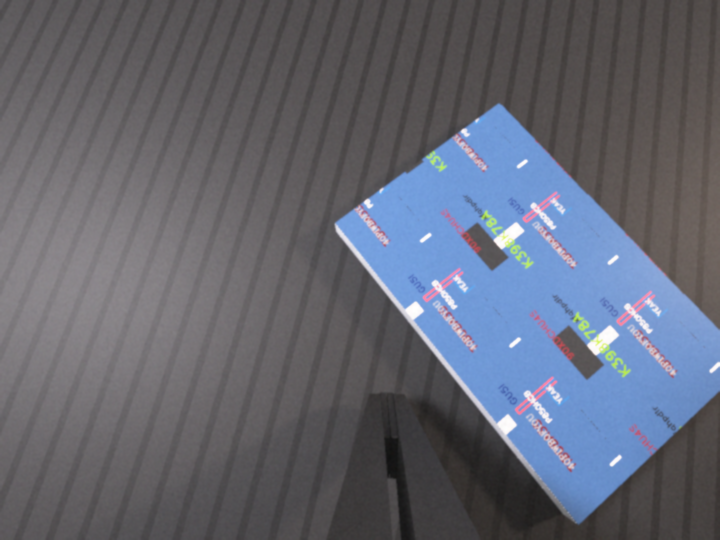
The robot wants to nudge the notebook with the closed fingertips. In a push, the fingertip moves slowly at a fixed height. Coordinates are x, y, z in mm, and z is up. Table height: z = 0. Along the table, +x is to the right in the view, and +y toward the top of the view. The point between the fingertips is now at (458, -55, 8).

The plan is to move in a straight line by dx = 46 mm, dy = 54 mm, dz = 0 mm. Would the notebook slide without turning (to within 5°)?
No
